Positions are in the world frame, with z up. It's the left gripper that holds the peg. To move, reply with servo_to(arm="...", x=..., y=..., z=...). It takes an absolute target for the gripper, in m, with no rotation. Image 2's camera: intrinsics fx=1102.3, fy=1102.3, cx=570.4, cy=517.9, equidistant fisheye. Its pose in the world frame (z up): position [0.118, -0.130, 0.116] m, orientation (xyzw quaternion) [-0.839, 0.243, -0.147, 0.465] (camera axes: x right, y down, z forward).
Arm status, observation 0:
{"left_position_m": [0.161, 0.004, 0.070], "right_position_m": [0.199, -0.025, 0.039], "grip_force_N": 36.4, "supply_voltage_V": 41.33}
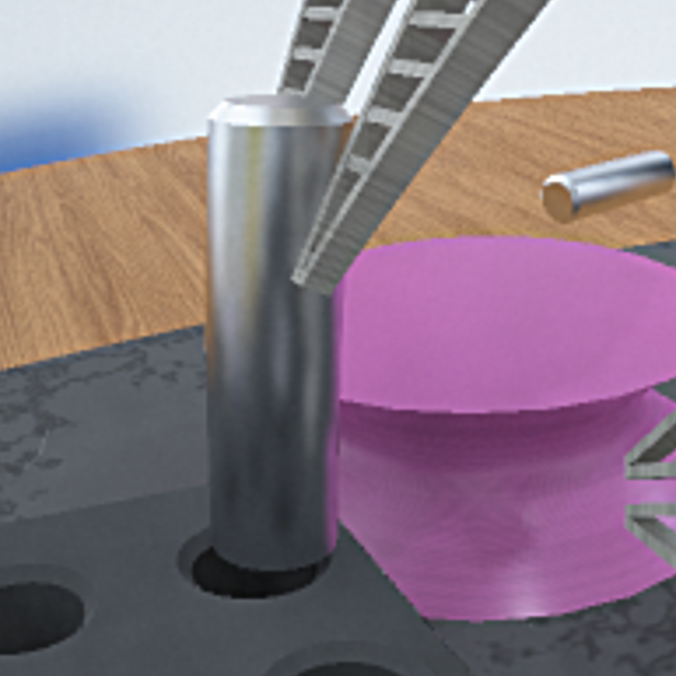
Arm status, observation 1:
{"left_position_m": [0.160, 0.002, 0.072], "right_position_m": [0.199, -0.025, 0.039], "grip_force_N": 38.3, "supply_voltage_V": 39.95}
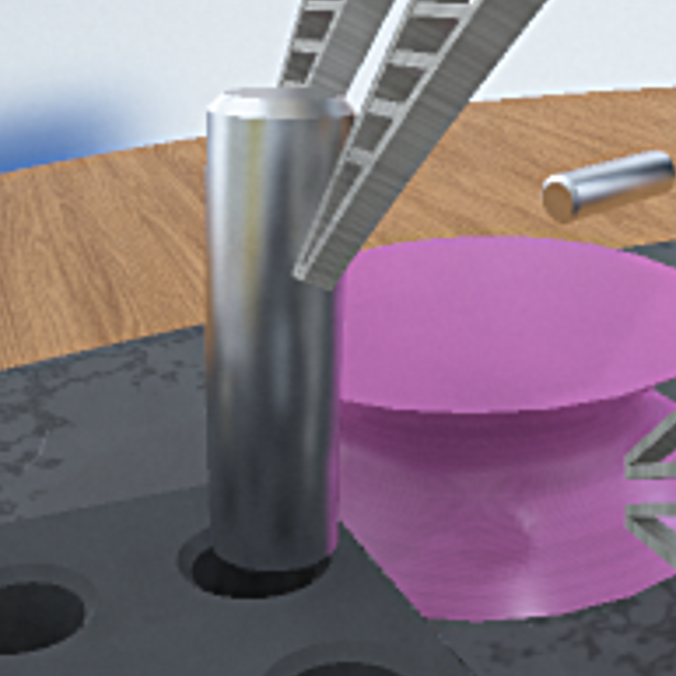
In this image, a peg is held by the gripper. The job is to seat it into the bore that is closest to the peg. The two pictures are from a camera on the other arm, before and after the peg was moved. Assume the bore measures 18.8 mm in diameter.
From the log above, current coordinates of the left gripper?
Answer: [0.160, 0.002, 0.072]
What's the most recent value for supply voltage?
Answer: 39.95 V
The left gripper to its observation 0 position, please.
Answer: servo_to(arm="left", x=0.161, y=0.004, z=0.070)
